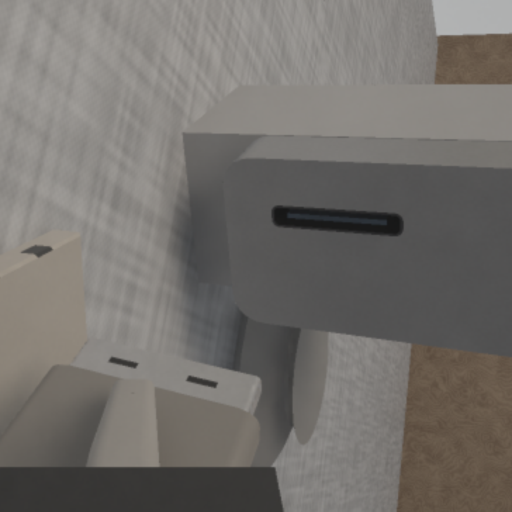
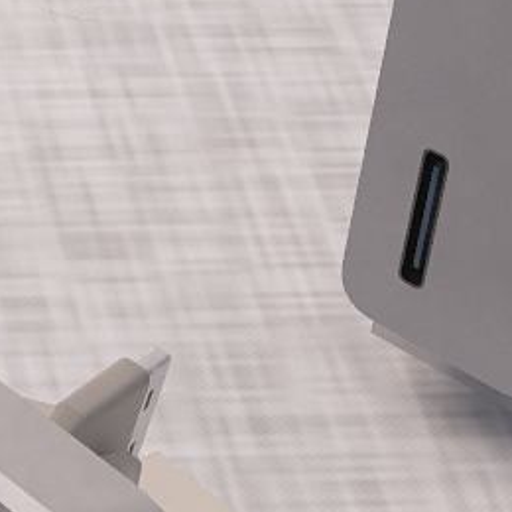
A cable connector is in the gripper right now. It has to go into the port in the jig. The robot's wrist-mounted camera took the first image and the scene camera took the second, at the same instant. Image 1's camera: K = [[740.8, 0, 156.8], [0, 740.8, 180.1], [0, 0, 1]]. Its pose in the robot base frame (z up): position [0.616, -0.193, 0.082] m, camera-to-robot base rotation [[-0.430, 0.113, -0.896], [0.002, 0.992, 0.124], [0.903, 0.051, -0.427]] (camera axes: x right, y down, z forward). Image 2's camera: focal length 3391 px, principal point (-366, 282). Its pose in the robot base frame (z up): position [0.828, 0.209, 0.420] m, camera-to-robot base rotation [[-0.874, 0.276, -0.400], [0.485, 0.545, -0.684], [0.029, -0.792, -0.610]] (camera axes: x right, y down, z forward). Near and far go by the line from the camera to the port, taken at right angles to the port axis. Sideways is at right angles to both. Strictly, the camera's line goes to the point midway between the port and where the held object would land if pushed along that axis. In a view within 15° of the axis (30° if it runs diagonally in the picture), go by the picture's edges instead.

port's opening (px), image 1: (335, 220)
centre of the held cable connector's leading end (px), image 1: (171, 364)
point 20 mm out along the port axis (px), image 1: (315, 259)
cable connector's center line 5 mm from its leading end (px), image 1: (160, 385)
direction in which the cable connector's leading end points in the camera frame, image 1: [0.36, -0.43, 0.83]
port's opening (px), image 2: (423, 219)
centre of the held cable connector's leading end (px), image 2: (143, 410)
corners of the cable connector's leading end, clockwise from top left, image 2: (155, 343), (173, 355), (132, 475), (114, 463)
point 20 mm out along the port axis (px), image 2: (360, 262)
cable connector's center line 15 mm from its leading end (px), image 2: (94, 446)
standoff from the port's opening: 72.8 mm
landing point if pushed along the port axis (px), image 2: (383, 245)
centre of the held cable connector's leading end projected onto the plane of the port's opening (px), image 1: (291, 190)

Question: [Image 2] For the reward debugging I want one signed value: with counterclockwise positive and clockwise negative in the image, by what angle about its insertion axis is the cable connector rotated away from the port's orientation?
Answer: -7°

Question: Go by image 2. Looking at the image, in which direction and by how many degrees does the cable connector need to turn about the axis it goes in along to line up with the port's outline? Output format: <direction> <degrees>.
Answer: counterclockwise 7

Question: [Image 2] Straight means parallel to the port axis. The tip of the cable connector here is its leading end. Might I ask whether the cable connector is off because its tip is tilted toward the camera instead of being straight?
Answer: No

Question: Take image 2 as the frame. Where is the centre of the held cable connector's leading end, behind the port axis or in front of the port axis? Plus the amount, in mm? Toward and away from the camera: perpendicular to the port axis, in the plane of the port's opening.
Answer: behind, 12.5 mm

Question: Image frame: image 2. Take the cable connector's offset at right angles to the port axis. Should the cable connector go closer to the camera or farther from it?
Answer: Closer
